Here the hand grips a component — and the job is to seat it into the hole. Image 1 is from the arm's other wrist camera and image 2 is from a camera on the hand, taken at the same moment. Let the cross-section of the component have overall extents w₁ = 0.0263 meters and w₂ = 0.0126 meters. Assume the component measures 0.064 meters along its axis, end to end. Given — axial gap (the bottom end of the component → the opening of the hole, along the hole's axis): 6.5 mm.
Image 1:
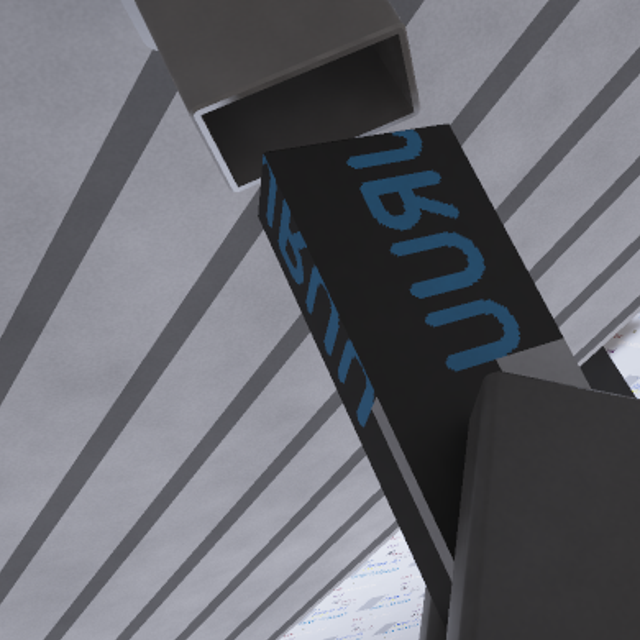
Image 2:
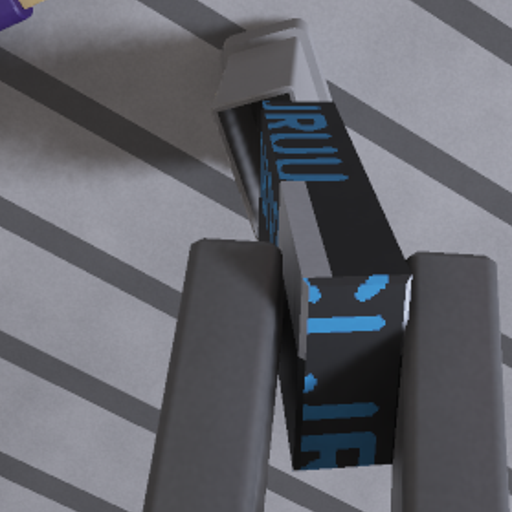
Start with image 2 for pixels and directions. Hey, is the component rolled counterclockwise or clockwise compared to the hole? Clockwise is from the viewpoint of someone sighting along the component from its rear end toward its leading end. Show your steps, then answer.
Across its leading end, its midline runs from [263, 169] to [325, 168]
Matched to the hole, that would run from [265, 178] to [324, 159]
So it's rolled about 19° clockwise
Final answer: clockwise
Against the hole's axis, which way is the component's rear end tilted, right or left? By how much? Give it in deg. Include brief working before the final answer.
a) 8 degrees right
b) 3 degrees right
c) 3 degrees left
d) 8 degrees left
Leading end at [294, 168]
50 mm back along its center line: [334, 316]
If it were straight, that would be at [282, 322]
The difference has a component of 51.8 px right
At about 7.69 px/mm, that's 51.8 / 7.69 = 6.7 mm
Its rear end leans asin(6.7 / 50) = 8° that way, so its leading end points left
Final answer: a
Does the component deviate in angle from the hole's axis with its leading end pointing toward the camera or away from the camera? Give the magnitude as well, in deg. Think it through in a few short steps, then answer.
Leading end at [294, 168]
50 mm back along its center line: [334, 316]
If it were straight, that would be at [282, 322]
The difference has a component of 8.4 px toward the camera
At about 6.66 px/mm, that's 8.4 / 6.66 = 1.3 mm
Its rear end leans asin(1.3 / 50) = 1° that way, so its leading end points away from the camera
Final answer: away, 1 degree
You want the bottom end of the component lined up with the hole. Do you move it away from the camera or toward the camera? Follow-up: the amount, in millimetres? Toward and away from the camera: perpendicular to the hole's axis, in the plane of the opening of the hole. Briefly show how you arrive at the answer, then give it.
Image 2: leading end at [294, 168], hole at [275, 168]
Image 1: leading end at [351, 165], hole at [315, 113]
Let g be the gap along the axis, d the offset away from image 2's camera, and s the offset to the right in image 2
s ≈ 3.6 mm
In image 2 it looks -0.3 mm out along the axis: 0.4 g + 0.92 d - 0.02 s = -0.3
In image 1 it looks 7.9 mm out along the axis: 0.7 g - 0.36 d + 0.61 s = 7.9
Solving: g = 6.6 mm, d = -3.1 mm
Final answer: away, 3.1 mm
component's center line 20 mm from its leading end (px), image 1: [411, 286]
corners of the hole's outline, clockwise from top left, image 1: [200, 115], [398, 33], [414, 112], [238, 187]
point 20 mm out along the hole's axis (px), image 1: [375, 220]
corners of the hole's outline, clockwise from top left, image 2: [217, 112], [288, 92], [330, 221], [262, 239]
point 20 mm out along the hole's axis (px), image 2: [268, 215]
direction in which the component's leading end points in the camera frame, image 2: [-0.18, -0.31, 0.93]
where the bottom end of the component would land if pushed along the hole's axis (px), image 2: [295, 154]
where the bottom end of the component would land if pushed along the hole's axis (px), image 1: [333, 133]
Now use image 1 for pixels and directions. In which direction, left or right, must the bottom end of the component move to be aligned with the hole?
left
